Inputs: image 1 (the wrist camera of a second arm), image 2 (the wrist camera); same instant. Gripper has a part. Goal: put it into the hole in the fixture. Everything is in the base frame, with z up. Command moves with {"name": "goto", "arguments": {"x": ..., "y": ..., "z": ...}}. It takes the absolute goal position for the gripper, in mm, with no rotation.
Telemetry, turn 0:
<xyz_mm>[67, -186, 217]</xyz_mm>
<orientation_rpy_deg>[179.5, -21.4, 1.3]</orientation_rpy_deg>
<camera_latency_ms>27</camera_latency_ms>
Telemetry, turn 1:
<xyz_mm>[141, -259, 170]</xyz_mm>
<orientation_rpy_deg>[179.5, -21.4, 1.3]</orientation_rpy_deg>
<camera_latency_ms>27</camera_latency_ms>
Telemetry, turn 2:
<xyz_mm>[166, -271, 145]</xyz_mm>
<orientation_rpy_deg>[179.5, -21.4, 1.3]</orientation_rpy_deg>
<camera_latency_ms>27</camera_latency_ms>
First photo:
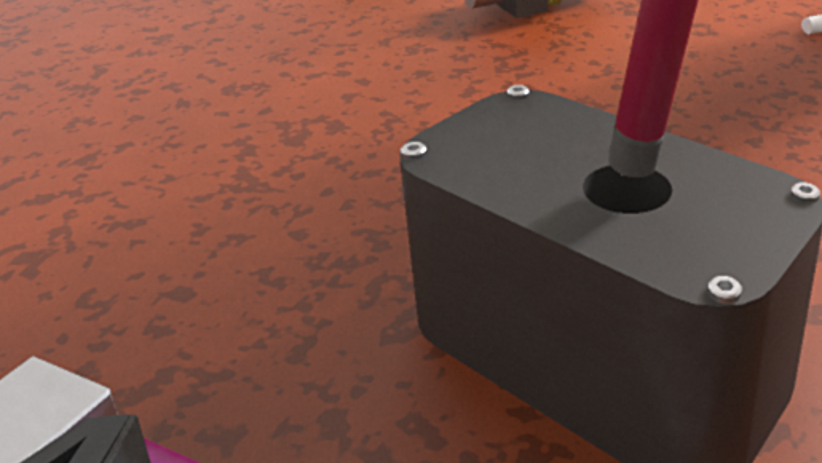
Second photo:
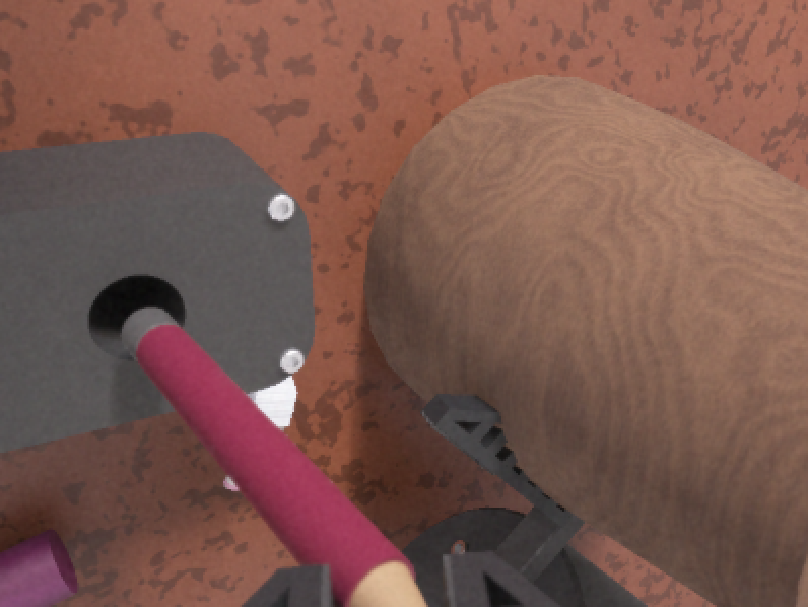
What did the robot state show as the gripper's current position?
[166, -271, 145]
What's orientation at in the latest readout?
[179.5, -21.4, 1.3]
